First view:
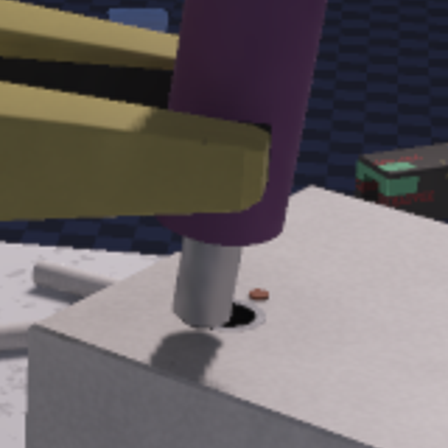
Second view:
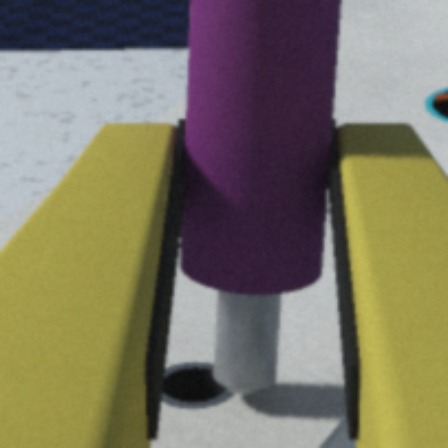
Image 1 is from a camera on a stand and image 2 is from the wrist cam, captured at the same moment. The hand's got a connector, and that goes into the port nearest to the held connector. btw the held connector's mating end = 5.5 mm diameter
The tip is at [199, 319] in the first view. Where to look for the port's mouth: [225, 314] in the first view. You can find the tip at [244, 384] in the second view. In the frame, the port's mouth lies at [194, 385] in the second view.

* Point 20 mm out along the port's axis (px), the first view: [239, 118]
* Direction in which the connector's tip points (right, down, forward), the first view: [-0.06, 0.88, 0.48]
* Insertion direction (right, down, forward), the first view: [0.01, 0.91, 0.40]
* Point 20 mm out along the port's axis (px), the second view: [189, 179]
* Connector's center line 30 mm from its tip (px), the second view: [263, 50]
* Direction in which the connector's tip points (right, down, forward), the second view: [-0.06, 0.95, 0.30]
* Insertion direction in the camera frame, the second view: [0.00, 0.92, 0.39]
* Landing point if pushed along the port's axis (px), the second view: [244, 396]
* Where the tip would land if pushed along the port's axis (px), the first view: [198, 331]
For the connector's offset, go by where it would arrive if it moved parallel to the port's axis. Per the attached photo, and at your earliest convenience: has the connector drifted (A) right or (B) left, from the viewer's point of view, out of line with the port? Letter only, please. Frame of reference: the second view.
A
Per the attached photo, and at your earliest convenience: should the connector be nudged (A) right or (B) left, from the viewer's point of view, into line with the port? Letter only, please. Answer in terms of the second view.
B
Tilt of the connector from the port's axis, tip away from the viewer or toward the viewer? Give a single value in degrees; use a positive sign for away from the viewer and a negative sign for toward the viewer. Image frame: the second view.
-6
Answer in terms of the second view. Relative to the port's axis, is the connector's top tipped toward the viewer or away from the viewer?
Away
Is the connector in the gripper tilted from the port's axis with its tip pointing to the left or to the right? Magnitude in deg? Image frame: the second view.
Left, 3 deg
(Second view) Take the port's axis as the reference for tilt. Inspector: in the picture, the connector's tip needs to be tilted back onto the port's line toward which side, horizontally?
Right
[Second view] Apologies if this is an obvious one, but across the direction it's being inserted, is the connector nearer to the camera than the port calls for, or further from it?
nearer
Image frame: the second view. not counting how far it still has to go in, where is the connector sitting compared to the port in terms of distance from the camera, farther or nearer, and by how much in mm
nearer, 2 mm
